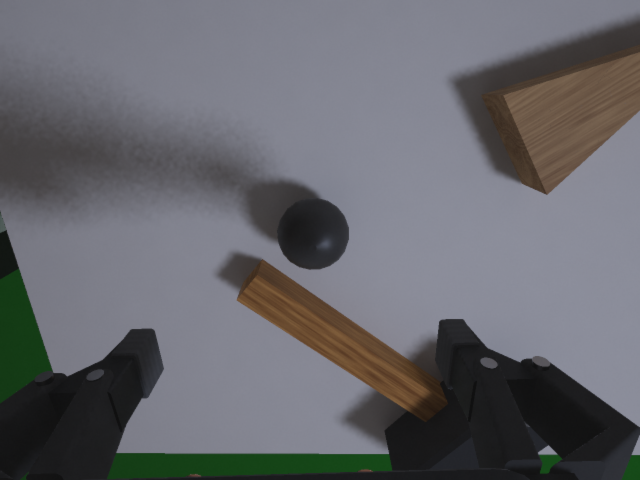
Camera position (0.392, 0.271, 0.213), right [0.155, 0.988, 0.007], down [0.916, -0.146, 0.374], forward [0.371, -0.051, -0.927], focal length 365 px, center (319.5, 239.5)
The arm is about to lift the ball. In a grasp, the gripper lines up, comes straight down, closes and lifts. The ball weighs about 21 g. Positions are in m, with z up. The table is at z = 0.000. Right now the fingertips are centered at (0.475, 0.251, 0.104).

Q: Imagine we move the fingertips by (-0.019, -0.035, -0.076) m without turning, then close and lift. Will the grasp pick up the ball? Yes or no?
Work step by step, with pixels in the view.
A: Open fingertips: (143, 238) and (328, 232)
Their height above the table: 0.027 m
Way in: a finger hits the ball at (330, 248).
Answer: No
